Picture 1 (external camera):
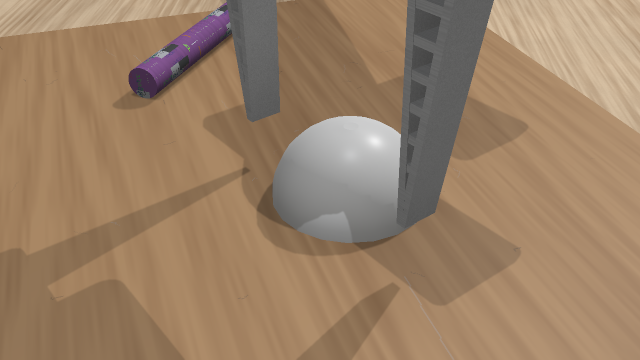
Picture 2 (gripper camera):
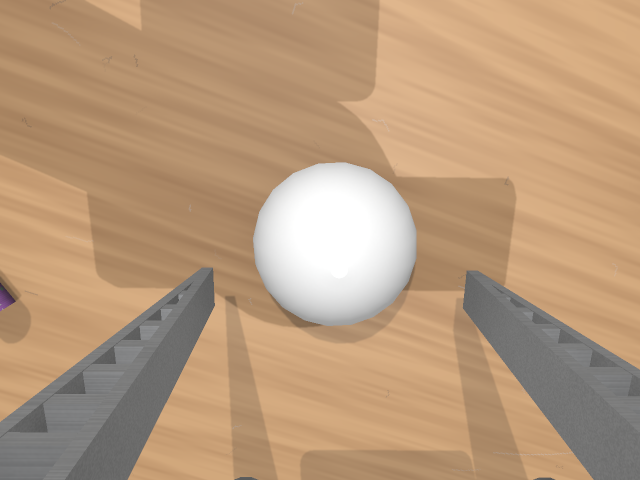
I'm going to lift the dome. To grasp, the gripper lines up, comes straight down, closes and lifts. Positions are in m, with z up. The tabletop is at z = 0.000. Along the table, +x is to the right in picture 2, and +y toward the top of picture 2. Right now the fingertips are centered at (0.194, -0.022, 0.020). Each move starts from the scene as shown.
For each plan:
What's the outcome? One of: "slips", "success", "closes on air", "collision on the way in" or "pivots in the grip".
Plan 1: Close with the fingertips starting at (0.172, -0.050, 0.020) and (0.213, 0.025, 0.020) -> slips
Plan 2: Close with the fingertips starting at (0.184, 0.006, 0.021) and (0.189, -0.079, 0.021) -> collision on the way in
